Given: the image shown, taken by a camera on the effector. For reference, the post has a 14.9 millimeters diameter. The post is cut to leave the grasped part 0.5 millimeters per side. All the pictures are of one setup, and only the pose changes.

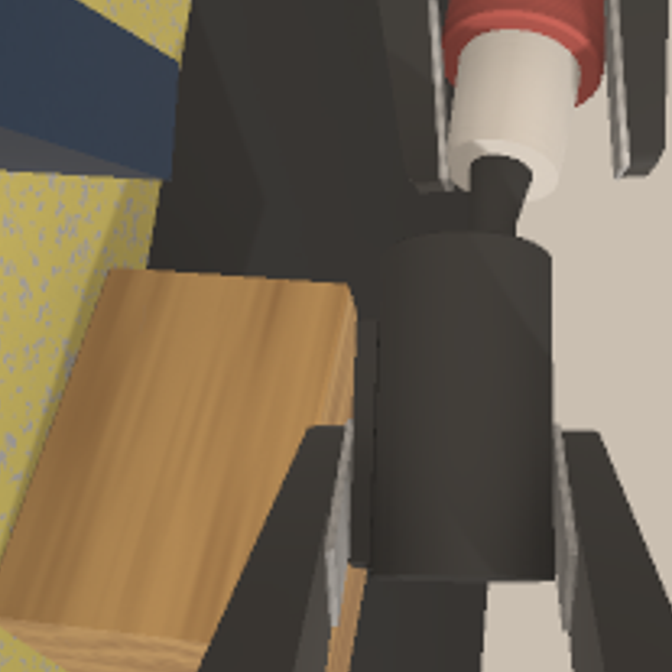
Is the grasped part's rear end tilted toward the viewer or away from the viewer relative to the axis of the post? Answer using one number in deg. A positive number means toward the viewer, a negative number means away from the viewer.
-8
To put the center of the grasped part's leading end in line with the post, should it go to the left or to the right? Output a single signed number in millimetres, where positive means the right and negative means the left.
+2

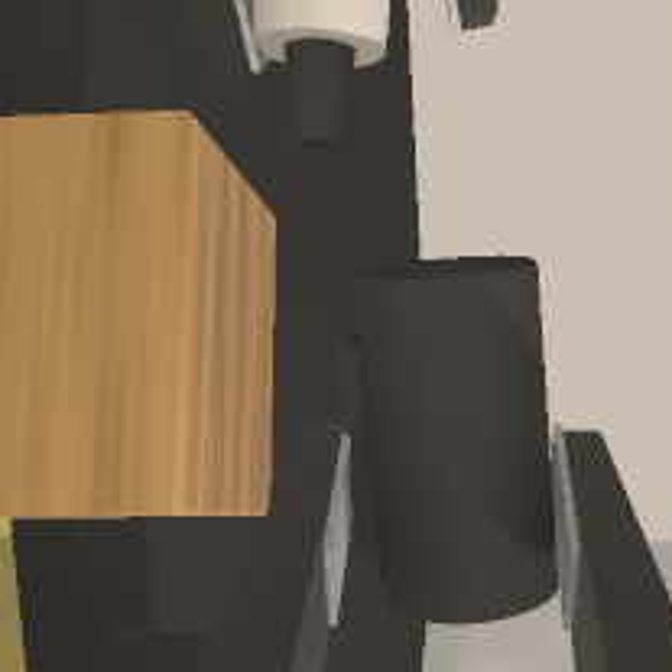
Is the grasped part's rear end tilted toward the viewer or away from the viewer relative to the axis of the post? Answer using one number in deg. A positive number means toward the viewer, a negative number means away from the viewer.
-11
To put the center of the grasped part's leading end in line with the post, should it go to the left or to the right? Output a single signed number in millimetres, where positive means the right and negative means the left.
-14

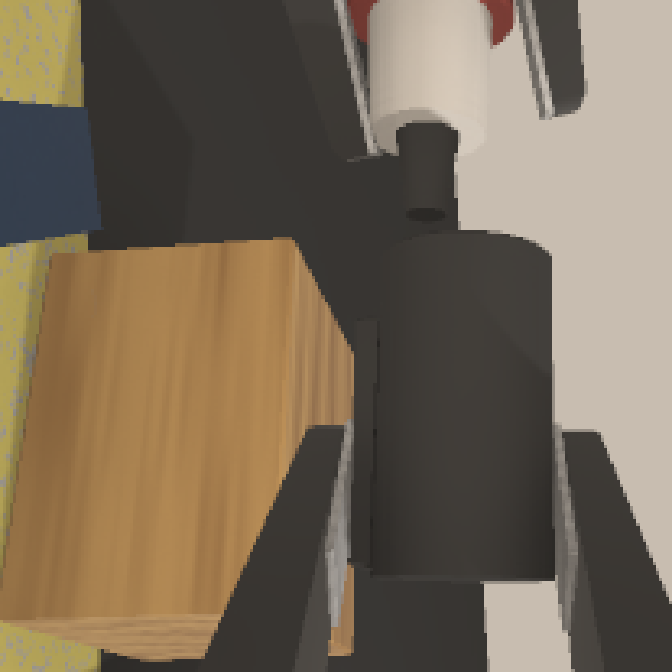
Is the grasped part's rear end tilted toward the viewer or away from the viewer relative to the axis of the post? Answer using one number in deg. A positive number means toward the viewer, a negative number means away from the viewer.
0
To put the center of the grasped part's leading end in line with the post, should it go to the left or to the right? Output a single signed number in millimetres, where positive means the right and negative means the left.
-5

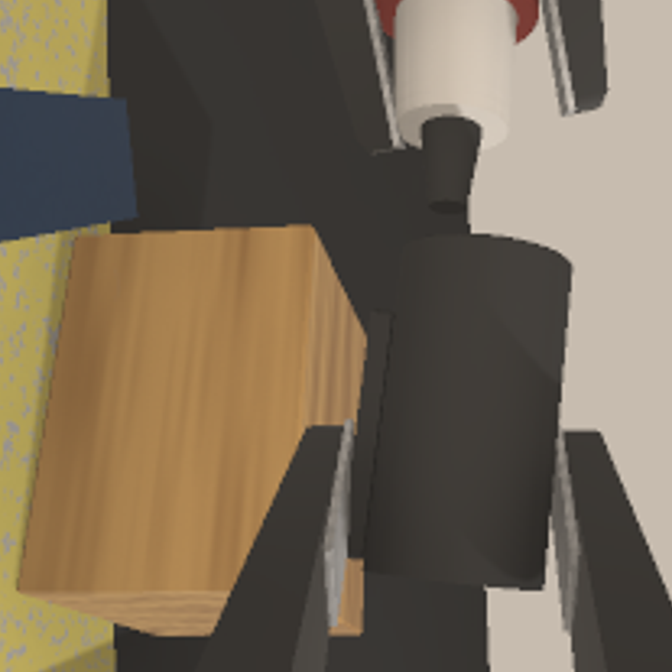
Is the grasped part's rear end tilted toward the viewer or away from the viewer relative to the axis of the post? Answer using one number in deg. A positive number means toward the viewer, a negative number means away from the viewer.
-2
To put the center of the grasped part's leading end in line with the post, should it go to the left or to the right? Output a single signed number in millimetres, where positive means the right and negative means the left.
-5

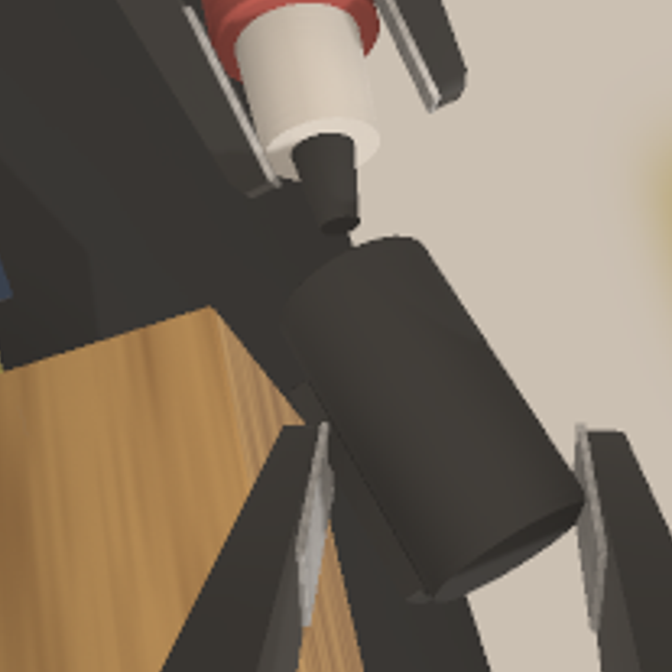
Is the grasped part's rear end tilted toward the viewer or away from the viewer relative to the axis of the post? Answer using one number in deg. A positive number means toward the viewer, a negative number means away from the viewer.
+5
